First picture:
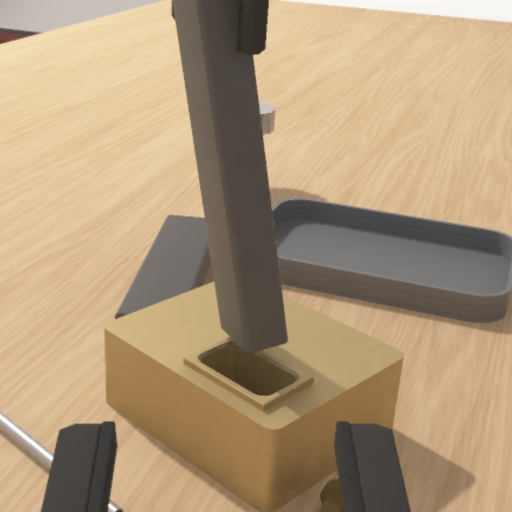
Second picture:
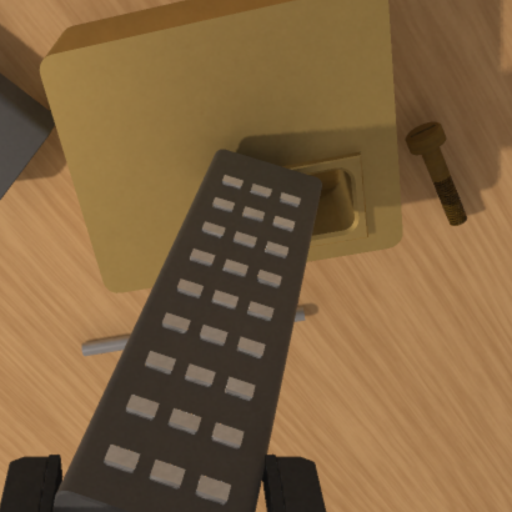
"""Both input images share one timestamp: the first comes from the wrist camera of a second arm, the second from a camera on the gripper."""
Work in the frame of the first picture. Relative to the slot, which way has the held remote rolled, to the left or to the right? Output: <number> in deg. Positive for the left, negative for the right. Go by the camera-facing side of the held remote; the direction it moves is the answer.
25
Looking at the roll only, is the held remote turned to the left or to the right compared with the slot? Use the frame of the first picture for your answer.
left
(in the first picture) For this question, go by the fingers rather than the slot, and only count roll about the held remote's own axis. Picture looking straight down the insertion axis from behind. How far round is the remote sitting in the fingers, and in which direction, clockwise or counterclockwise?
11° clockwise
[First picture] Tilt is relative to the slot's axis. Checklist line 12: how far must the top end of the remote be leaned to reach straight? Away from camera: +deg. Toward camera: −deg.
-7°
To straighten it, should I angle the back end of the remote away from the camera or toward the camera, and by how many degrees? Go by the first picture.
Toward the camera, 7 degrees
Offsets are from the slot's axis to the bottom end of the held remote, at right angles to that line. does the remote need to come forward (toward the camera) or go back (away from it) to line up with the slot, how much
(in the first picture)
forward, 13.6 mm
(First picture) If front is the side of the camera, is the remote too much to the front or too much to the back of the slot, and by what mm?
Too much to the back, 13.6 mm.
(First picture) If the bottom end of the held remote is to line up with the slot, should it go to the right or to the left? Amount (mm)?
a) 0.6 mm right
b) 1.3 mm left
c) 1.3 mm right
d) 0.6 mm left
b
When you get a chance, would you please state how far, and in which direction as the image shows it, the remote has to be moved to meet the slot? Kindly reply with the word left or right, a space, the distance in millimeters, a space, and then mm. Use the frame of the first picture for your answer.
left 1.3 mm
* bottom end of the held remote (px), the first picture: (253, 334)
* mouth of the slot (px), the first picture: (247, 367)
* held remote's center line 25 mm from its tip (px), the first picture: (244, 270)
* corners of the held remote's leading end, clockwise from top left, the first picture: (219, 327), (259, 316), (290, 342), (247, 354)
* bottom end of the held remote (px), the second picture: (262, 188)
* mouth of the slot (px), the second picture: (295, 210)
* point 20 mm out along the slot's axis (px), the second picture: (301, 241)
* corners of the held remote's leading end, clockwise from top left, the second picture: (216, 146), (324, 179), (305, 229), (203, 197)
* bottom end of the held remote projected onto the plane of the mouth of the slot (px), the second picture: (261, 180)
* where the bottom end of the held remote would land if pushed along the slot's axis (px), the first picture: (252, 347)
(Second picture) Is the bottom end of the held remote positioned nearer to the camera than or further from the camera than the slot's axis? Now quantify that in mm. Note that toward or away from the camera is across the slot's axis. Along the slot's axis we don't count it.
nearer, 11.1 mm
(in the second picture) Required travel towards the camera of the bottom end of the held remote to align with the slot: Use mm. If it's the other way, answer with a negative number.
-11.1
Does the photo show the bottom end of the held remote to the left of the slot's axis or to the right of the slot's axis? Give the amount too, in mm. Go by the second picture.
left, 8.0 mm
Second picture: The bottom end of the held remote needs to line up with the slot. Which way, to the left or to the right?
right
